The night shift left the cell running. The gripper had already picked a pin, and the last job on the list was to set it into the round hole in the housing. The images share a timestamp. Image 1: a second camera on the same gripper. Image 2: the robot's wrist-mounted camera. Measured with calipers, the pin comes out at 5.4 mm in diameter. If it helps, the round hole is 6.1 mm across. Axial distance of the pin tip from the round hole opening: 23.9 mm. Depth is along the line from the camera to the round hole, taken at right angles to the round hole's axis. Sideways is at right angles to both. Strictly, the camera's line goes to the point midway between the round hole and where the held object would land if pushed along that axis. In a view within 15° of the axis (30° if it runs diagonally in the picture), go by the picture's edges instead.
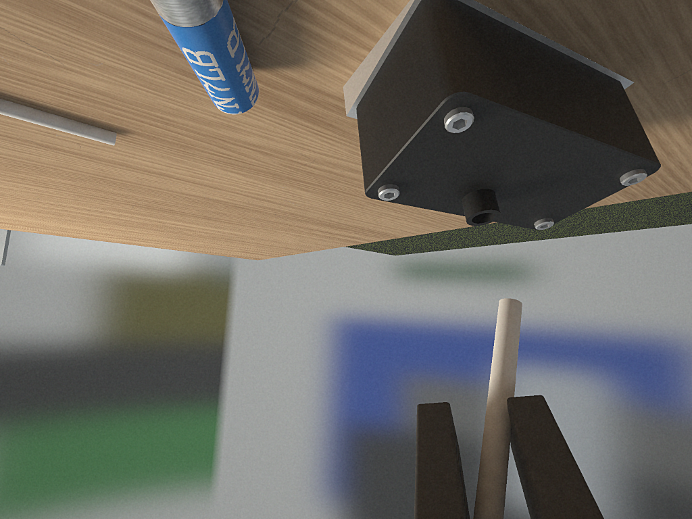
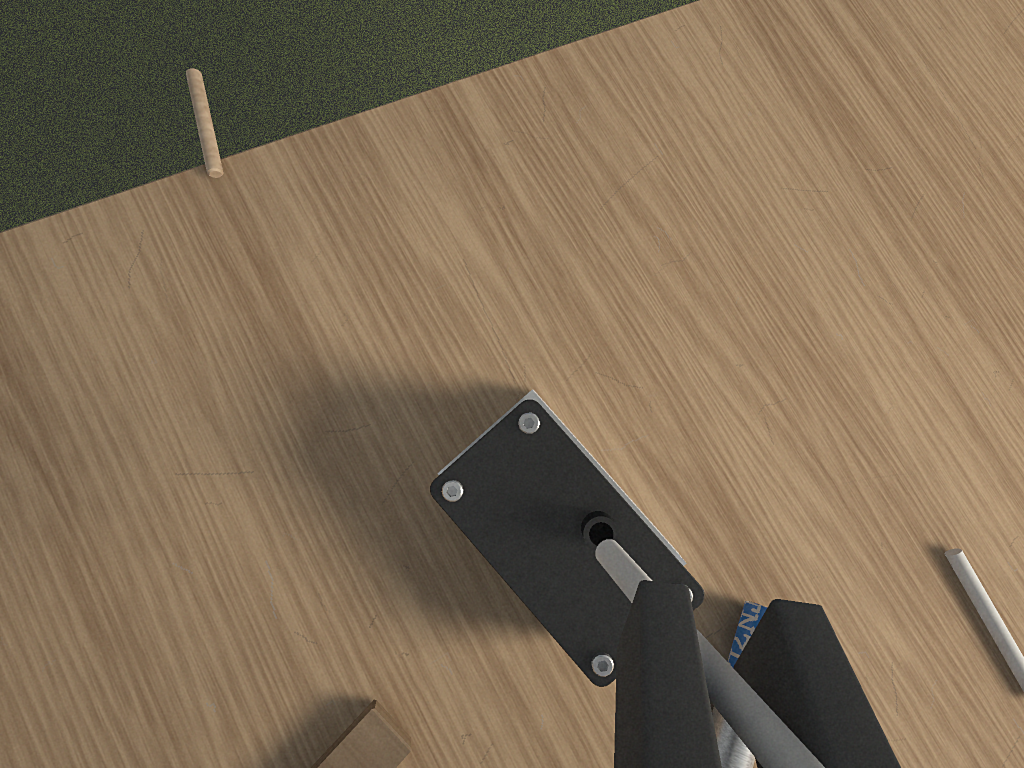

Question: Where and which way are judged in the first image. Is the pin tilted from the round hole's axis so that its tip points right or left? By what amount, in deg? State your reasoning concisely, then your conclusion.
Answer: Tip at (510, 303)
30 mm back along its center line: (497, 427)
If it were straight, that would be at (543, 433)
The difference has a component of 42.5 px left
At about 4.92 px/mm, that's 42.5 / 4.92 = 8.6 mm
Its back end leans asin(8.6 / 30) = 17° that way, so its tip points right
So: right, 17°

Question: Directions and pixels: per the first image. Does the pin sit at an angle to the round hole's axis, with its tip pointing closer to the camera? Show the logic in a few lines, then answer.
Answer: If it were straight, the pin would be seen about 78° from end-on
It's seen about 65° from end-on
Its back end leans 78 - 65 = 13° closer to the camera, so its tip points farther from the camera
So: no

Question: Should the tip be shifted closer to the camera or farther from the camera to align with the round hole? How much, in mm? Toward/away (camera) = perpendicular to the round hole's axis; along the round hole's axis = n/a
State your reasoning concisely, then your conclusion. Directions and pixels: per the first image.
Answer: The first image: tip at (510, 303), round hole at (483, 218)
The second image: tip at (607, 551), round hole at (601, 534)
Let g be the gap along the axis, d the offset away from the first image's camera, and s the offset to the right in the first image
s ≈ 1.5 mm
In the first image it looks 22.6 mm out along the axis: 0.91 g + 0.42 d = 22.6
In the second image it looks 3.5 mm out along the axis: 0.26 g - 0.88 d - 0.4 s = 3.5
Solving: g = 23.7 mm, d = 2.4 mm
So: closer, 2.4 mm

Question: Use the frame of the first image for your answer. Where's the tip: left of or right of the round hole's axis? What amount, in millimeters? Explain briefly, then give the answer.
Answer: Tip at (510, 303), round hole at (483, 218)
Gap along the axis ≈ 23.9 mm
Pushed straight in, it lands at (489, 220)
Its miss has a component of 6.0 px right
Scale that way ≈ 3.89 px/mm
Offset = 6.0 / 3.89 = 1.5 mm
So: right, 1.5 mm
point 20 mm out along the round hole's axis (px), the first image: (500, 287)
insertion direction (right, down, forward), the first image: [-0.07, -0.92, 0.38]
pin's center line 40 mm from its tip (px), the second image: (731, 695)
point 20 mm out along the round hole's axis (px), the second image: (612, 557)
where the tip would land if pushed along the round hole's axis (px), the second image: (594, 524)

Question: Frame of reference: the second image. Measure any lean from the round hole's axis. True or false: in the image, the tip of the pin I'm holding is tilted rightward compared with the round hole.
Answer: False

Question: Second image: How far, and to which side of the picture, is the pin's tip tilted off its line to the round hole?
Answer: 17° to the left
